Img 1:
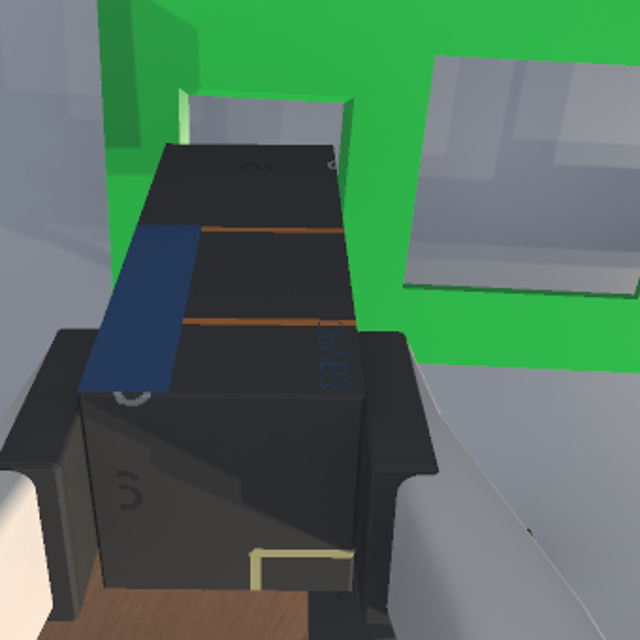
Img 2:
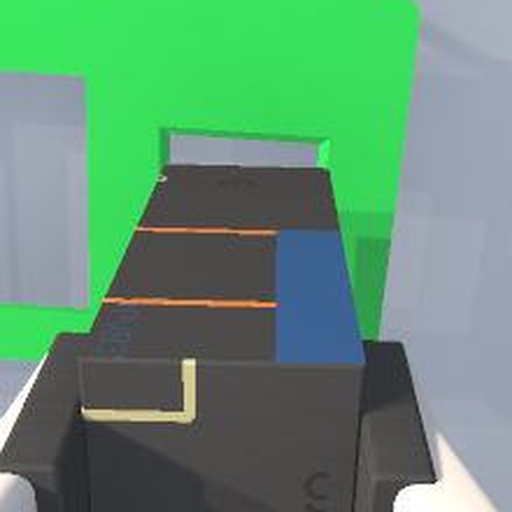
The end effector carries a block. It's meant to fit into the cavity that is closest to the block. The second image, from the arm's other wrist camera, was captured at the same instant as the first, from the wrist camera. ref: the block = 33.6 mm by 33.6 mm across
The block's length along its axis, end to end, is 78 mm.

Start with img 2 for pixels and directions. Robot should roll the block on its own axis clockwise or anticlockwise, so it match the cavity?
clockwise

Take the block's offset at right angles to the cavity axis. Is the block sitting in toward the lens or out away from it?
in

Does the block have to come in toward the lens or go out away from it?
out

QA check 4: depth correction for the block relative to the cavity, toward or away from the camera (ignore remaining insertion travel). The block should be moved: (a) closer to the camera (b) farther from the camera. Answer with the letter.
b

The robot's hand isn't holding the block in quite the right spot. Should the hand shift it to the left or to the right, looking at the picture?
It should shift it to the left.

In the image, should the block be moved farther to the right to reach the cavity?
No

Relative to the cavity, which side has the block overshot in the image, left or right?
Right
